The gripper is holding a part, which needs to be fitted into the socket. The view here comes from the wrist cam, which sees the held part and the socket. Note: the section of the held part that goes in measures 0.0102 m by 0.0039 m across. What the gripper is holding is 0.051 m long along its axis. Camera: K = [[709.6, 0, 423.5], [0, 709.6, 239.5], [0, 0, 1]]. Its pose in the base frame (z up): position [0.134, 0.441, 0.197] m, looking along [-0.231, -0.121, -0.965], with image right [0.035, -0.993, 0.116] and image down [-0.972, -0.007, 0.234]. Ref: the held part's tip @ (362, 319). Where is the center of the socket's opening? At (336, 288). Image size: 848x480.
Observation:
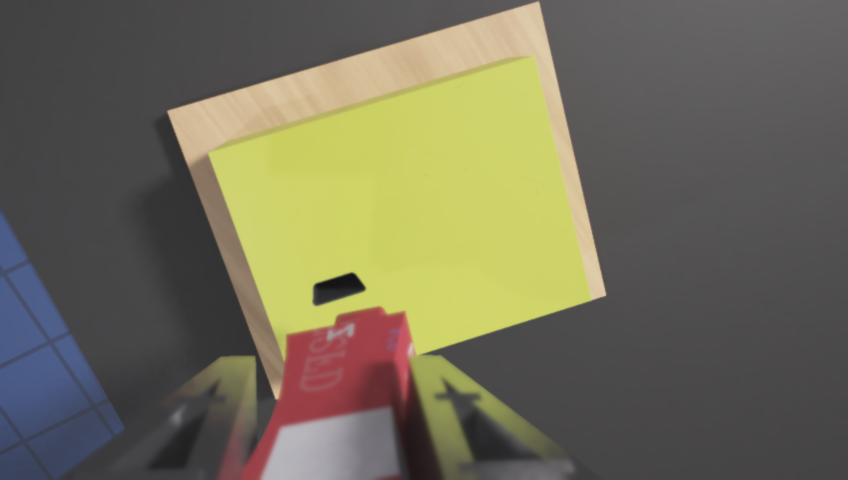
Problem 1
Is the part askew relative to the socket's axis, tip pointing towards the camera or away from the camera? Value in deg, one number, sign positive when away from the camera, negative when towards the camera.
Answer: -5

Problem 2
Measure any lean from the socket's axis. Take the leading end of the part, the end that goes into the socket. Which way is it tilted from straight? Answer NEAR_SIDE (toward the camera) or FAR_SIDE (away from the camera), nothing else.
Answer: NEAR_SIDE

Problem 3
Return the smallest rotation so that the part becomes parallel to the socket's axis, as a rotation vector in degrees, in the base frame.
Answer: [6, 5, 0]

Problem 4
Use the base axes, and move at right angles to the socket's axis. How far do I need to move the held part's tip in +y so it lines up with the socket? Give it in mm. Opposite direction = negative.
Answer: 4.2

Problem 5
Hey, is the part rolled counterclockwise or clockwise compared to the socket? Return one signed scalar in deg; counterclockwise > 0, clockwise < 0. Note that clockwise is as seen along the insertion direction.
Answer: -4

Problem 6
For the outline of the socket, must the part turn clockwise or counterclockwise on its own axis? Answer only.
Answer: counterclockwise

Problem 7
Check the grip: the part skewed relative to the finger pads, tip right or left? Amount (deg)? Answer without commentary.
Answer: right, 6°

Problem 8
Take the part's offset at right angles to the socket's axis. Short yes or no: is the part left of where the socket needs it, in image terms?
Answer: No

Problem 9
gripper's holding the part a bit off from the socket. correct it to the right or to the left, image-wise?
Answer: to the left

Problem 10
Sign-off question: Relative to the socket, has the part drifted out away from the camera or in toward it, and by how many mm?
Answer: In toward the camera, 1.3 mm

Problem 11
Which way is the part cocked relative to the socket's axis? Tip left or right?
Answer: right

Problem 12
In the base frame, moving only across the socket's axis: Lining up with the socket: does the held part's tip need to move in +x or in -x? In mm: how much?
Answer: -x, 1.5 mm

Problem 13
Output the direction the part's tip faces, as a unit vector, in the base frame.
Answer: [0.10, -0.10, -0.99]
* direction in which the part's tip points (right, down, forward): [-0.01, -0.32, 0.95]
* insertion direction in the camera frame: [-0.12, -0.23, 0.97]
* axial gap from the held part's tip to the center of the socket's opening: 22.3 mm
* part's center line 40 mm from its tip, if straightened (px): (373, 442)
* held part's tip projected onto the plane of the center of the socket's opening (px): (358, 280)
